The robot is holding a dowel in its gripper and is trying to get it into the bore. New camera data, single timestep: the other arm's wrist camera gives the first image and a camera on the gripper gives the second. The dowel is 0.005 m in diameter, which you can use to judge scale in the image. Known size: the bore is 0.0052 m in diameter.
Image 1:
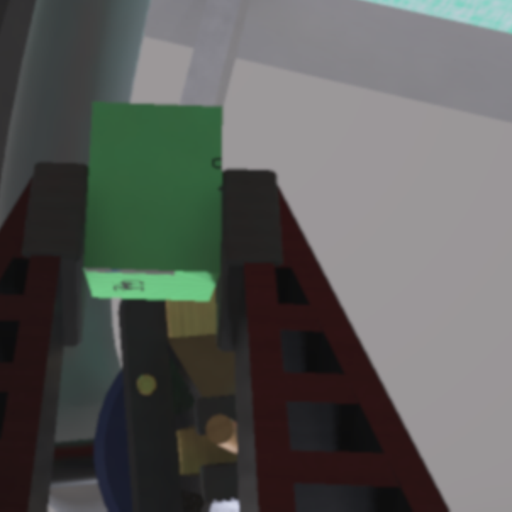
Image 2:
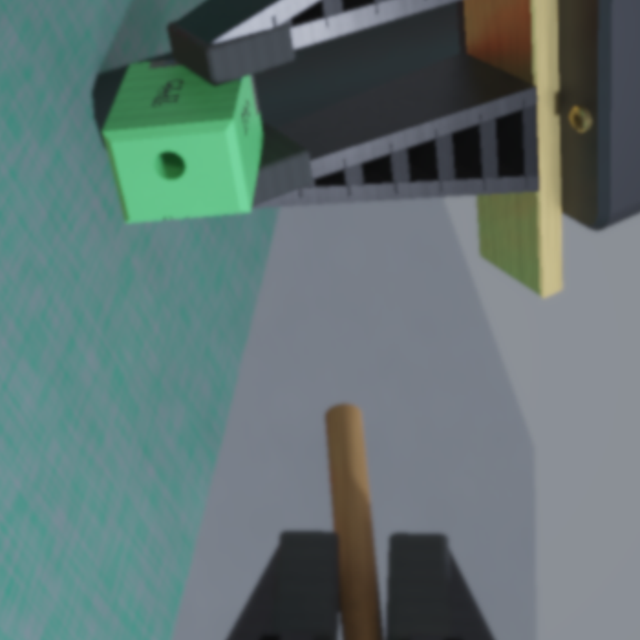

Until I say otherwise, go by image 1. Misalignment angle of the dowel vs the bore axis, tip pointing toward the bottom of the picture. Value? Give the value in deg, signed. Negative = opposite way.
-4
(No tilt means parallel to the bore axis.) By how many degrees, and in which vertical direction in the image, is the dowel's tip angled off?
4° up
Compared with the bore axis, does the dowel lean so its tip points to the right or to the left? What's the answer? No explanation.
left
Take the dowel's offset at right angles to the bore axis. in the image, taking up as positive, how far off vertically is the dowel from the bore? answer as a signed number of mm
-27.9 mm
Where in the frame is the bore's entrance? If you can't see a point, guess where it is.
[140, 222]
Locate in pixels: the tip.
[219, 429]
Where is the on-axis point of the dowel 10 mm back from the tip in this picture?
[229, 434]
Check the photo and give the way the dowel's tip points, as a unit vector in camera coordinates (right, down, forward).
[-0.23, -0.41, -0.88]
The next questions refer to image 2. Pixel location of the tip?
[343, 415]
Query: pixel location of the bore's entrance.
[169, 165]
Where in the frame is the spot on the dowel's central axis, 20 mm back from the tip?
[354, 542]
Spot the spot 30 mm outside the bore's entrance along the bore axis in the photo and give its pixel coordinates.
[140, 264]
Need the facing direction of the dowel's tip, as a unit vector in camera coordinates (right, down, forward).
[-0.07, -0.76, 0.65]
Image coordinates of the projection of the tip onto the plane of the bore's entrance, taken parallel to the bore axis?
[351, 232]
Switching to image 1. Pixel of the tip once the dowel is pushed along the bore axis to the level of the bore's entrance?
[240, 421]
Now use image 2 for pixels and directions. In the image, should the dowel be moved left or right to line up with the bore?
Left
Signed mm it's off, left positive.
-30.6 mm
